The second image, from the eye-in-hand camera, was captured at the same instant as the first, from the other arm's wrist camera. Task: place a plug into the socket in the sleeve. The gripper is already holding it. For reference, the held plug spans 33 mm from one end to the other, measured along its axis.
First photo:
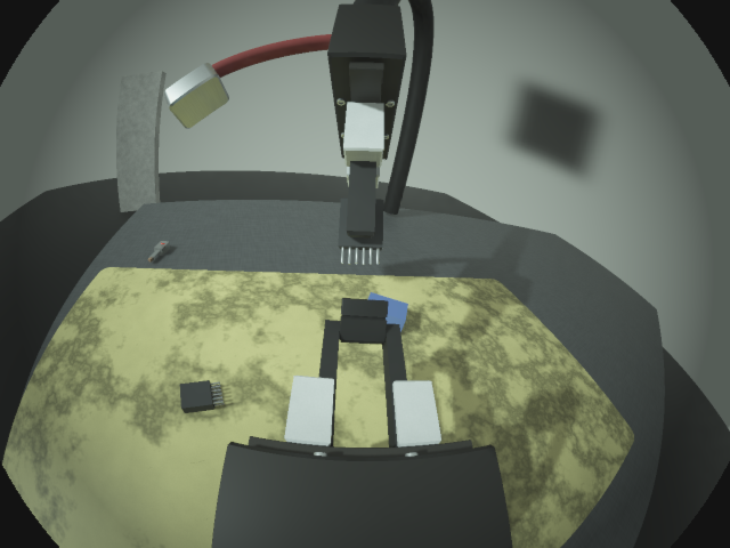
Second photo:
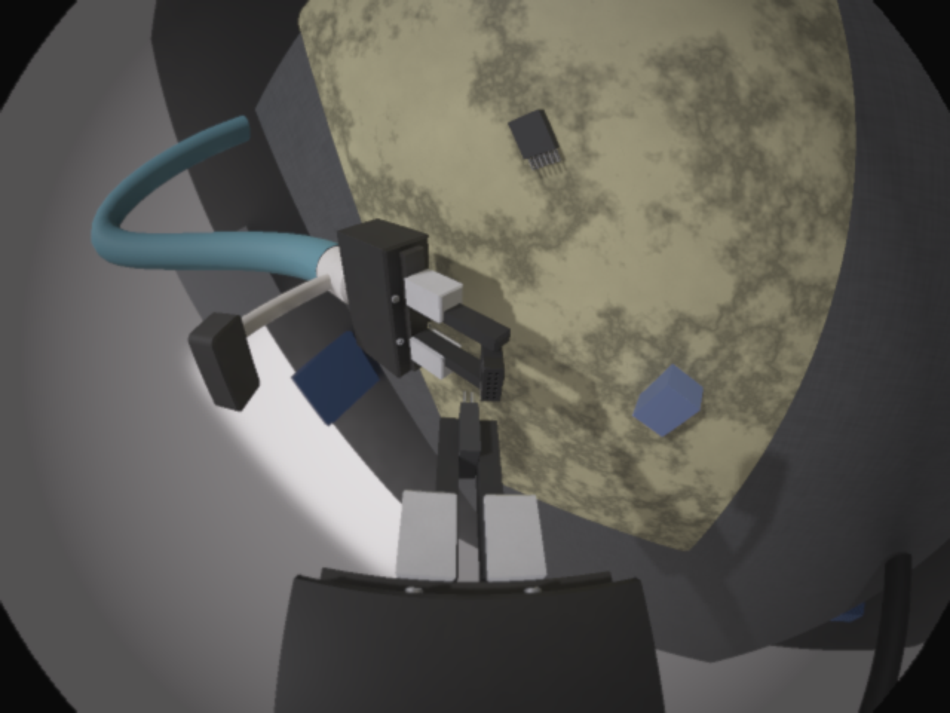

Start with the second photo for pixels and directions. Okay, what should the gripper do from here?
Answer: Tilt the plug's rear end 2.1° further from the camera, pivoting on its leading end. Roll it 4.1° anticlockwise, as seen from its rear end. Move the plug 1.29 cm to the right and 0.58 cm further from the camera. Then push it straight in.
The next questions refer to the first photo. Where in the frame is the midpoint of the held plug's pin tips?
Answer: [359, 263]
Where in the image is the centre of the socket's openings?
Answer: [364, 299]
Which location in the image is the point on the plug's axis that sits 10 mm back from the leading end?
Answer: [360, 244]
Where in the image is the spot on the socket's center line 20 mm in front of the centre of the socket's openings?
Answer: [367, 263]
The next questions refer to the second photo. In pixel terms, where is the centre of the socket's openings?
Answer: [492, 386]
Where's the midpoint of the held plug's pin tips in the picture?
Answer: [467, 405]
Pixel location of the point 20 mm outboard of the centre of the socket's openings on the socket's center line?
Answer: [494, 416]
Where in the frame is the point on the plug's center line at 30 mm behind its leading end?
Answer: [467, 458]
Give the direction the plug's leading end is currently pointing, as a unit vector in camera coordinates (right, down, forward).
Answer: [-0.02, -0.62, 0.78]
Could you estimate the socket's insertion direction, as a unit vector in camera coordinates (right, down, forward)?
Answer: [-0.02, -0.65, 0.76]
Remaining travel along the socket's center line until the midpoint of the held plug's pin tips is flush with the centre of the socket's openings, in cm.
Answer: 1.77 cm
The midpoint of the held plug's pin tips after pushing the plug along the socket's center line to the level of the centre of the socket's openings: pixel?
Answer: [466, 379]
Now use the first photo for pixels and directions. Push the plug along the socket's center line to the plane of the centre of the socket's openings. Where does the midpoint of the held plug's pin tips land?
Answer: [357, 299]
